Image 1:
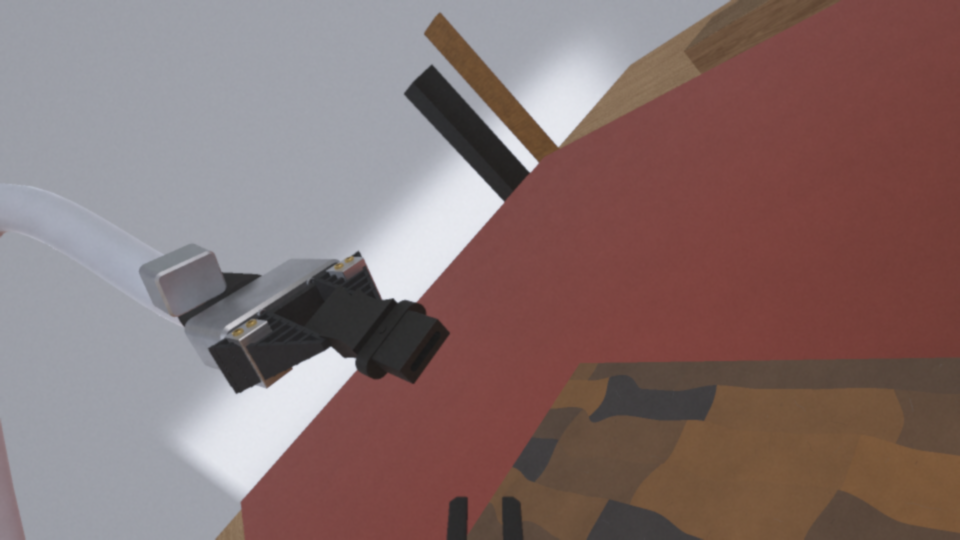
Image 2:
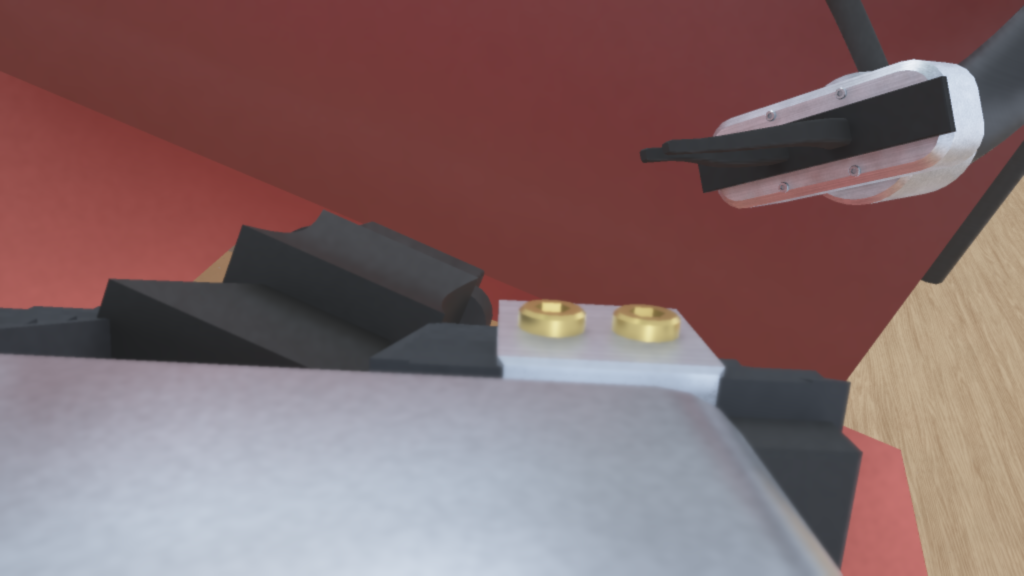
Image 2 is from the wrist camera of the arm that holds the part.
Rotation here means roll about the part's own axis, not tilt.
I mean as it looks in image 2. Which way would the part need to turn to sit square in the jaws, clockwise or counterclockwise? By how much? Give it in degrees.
counterclockwise, 20 deg
